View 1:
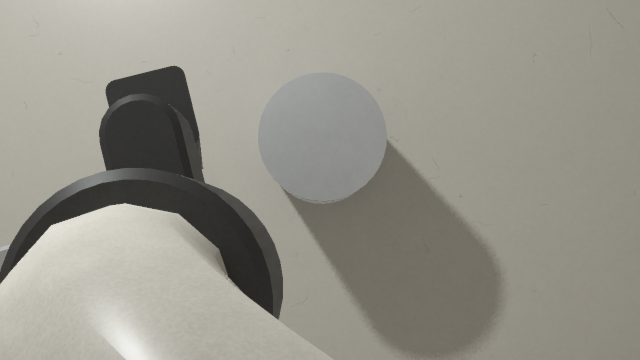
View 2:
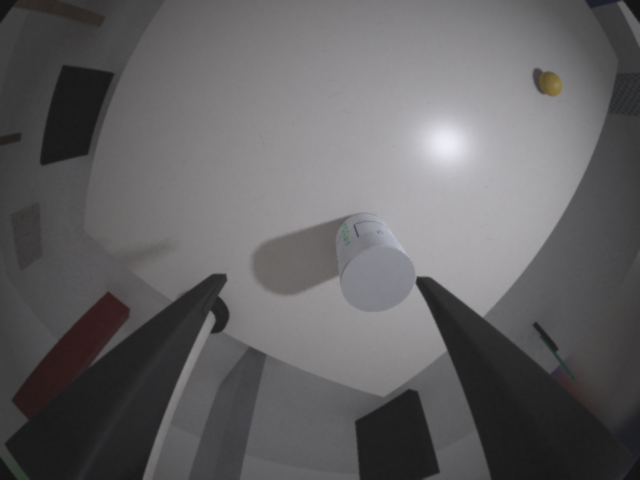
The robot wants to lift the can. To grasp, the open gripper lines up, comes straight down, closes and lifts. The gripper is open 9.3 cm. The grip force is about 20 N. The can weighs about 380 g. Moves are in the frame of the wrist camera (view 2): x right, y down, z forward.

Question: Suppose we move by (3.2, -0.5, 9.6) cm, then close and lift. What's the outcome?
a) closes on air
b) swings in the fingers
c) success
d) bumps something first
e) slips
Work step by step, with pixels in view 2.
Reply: Open fingertips: (303, 255) and (407, 256)
Their height above the table: 11.4 cm
Way in: clear.
Between the pads: nothing. They close 0.4 cm short of it.
Answer: a

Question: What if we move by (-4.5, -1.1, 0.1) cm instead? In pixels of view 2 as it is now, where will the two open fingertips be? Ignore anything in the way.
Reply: (156, 252) and (324, 258)

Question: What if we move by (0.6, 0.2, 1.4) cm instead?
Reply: (246, 277) and (416, 278)

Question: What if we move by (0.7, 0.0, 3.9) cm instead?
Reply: (260, 268) and (403, 269)

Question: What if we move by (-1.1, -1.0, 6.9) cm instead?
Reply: (246, 250) and (367, 252)
